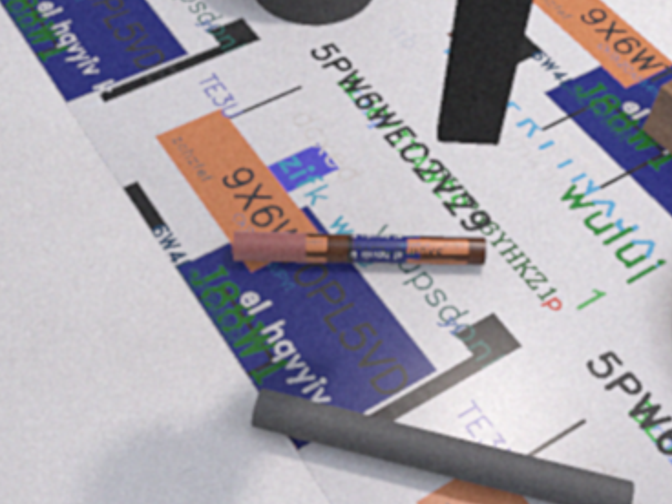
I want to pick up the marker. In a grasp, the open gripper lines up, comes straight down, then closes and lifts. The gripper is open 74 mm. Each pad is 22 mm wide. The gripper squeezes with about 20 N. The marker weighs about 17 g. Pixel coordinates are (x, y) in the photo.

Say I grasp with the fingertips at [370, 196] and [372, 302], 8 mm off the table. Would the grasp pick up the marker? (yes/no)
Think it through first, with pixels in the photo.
Way in: clear.
The fingers overlap it by 8 mm from their tips.
Width at the pads: 15 mm
Once gripped, the pads press on it about 5° from head-on.
Weight: about 17 g
Center of mass: [359, 248], 7 mm horizontally from the middle of where it's gripped
The pads can hold that.
Answer: yes
